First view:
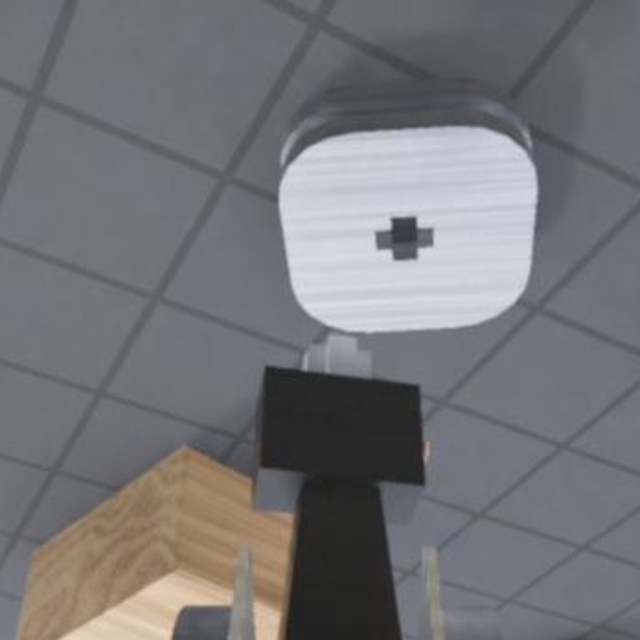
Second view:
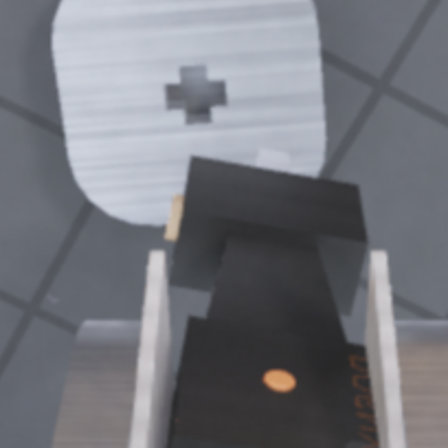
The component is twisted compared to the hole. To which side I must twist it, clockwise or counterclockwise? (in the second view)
Counterclockwise
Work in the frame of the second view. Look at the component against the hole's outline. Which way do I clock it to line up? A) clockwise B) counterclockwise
B
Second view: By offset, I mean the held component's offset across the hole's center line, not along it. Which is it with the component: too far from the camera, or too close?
Too far from the camera, 1.2 mm.
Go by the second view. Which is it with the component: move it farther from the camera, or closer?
Move it closer to the camera, 1.2 mm.
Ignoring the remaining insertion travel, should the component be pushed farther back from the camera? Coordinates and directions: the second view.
No.
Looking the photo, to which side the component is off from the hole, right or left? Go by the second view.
Right
